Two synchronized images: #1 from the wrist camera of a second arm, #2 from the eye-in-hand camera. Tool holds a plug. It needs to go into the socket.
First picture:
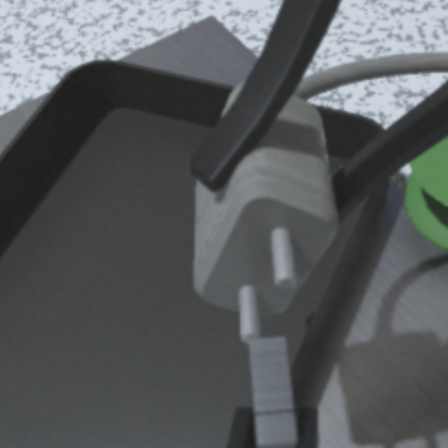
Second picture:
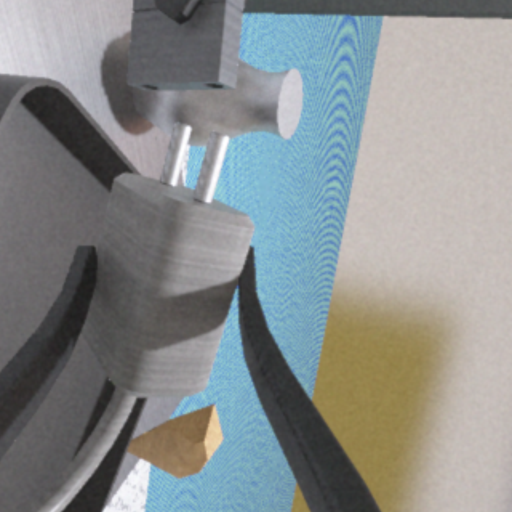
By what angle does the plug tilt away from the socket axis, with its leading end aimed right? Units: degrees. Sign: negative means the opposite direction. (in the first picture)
-1
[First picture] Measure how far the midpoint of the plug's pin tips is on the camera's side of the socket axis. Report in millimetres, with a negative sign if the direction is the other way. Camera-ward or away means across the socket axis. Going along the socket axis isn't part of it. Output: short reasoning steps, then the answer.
The first picture: leading end at (267, 312), socket at (270, 367)
The second picture: leading end at (201, 128), socket at (179, 86)
Let g be the gap along the axis, d the offset away from the first picture's camera, and s the offset to the right in the first picture
s ≈ 0.5 mm
In the first picture it looks 12.0 mm out along the axis: 0.89 g - 0.45 d = 12.0
In the second picture it looks 5.7 mm across the axis (right is positive): -0.8 d - 0.6 s = 5.7
Solving: g = 9.7 mm, d = -7.5 mm
Answer: 7.5
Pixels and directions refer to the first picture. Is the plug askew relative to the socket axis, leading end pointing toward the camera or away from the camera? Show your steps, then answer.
Leading end at (267, 312)
50 mm back along its center line: (258, 173)
If it were straight, that would be at (250, 141)
The difference has a component of 29.8 px away from the camera
At about 2.99 px/mm, that's 29.8 / 2.99 = 10.0 mm
Its tail end leans asin(10.0 / 50) = 12° that way, so its leading end points toward the camera
Answer: toward
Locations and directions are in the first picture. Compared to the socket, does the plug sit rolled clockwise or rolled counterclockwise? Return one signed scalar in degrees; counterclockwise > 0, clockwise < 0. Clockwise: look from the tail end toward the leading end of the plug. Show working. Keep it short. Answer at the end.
Across its leading end, its midline runs from (258, 310) to (275, 315)
Matched to the socket, that would run from (257, 313) to (276, 312)
So it's rolled about 27° counterclockwise
Answer: 27
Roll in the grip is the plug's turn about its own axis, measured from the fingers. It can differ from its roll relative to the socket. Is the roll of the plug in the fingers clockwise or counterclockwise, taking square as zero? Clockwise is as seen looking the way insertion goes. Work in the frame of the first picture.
clockwise
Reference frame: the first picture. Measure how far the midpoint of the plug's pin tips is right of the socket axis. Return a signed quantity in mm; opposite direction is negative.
0.5
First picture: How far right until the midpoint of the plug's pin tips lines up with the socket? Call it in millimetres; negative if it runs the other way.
-0.5
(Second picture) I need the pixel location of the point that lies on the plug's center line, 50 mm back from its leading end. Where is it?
(147, 325)
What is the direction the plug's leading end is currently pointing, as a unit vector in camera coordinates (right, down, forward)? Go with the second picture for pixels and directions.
[0.28, -0.94, -0.21]
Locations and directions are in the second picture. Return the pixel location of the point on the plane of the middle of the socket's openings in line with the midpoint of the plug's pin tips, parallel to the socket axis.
(204, 85)
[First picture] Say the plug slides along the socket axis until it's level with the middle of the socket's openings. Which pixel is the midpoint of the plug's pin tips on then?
(270, 351)
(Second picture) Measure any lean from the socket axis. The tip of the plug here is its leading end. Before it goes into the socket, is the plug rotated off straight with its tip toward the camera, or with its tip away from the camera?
It's rotated with its tip toward the camera.
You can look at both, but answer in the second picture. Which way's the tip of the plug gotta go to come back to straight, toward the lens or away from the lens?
Away
